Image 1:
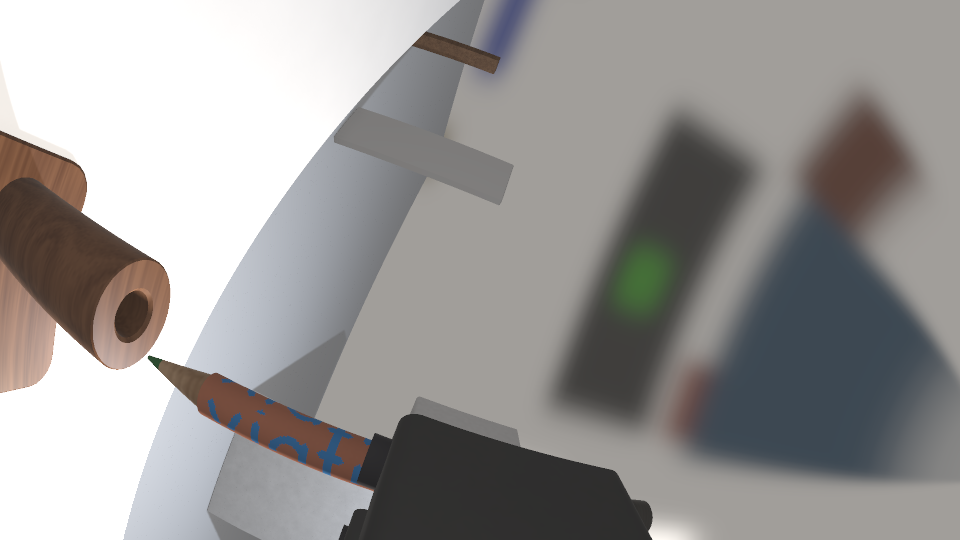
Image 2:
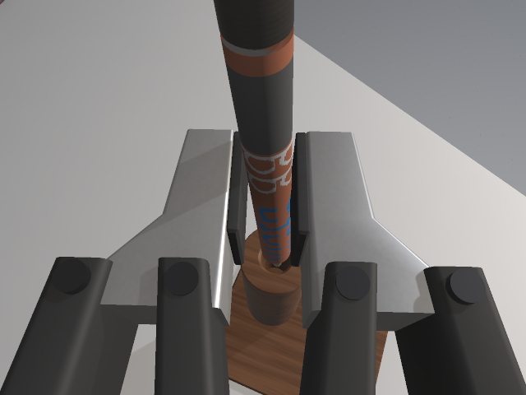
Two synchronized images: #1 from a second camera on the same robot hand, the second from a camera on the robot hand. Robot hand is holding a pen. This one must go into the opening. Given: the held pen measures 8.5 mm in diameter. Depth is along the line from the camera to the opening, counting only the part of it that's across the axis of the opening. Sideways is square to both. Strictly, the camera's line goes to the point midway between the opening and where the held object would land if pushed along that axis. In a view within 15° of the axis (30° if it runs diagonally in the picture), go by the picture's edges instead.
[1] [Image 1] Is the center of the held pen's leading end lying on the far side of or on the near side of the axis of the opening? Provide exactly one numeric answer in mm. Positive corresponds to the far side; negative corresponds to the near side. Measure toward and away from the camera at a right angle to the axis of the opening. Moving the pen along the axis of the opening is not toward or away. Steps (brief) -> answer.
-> Image 1: leading end at (148, 357), opening at (134, 316)
Image 2: leading end at (277, 266), opening at (275, 257)
Let g be the gap along the axis, d the offset away from image 1's camera, and s the offset downward in image 1
s ≈ 5.6 mm
In image 1 it looks 6.5 mm out along the axis: 0.78 g + 0.63 d - 0.02 s = 6.5
In image 2 it looks 0.8 mm across the axis (right is positive): 0.68 d + 0.73 s = 0.8
Solving: g = 12.4 mm, d = -4.8 mm
=> -4.8
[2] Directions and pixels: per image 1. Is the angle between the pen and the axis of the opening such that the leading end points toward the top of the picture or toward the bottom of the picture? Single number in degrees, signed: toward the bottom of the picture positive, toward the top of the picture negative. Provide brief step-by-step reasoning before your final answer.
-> Leading end at (148, 357)
50 mm back along its center line: (376, 467)
If it were straight, that would be at (374, 474)
The difference has a component of 8.0 px toward the top of the picture
At about 5.54 px/mm, that's 8.0 / 5.54 = 1.4 mm
Its tail end leans asin(1.4 / 50) = 2° that way, so its leading end points toward the bottom of the picture
=> 2
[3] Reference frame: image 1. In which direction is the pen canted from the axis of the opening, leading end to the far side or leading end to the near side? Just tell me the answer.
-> Far side
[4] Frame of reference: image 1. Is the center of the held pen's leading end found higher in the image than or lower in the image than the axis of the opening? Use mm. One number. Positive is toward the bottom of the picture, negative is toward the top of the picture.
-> 5.6
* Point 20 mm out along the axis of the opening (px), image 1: (196, 356)
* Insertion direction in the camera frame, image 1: [-0.93, -0.37, -0.09]
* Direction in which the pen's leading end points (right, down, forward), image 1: [-0.95, -0.32, -0.06]
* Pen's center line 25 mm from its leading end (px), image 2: (275, 239)
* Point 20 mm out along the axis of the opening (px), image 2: (277, 237)
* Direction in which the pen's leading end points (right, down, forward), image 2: [0.06, 0.46, 0.89]
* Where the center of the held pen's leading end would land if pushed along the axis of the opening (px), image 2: (276, 277)
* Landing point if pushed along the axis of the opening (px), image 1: (111, 329)
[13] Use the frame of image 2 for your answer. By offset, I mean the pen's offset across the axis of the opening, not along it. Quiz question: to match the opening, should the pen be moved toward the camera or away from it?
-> Away from it
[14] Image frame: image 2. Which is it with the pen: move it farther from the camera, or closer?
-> Move it farther from the camera, 7.4 mm.
